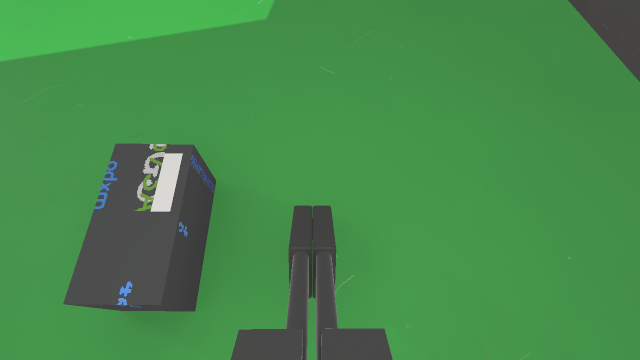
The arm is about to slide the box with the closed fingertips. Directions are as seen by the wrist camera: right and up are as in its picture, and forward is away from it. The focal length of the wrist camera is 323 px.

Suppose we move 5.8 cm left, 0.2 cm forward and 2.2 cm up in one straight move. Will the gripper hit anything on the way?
Yes.

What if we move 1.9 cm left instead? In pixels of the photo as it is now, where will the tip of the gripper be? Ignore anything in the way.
(273, 226)

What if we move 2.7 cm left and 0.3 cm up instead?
(257, 220)

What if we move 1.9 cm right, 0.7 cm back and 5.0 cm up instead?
(352, 122)

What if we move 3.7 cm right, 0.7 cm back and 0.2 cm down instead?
(391, 232)
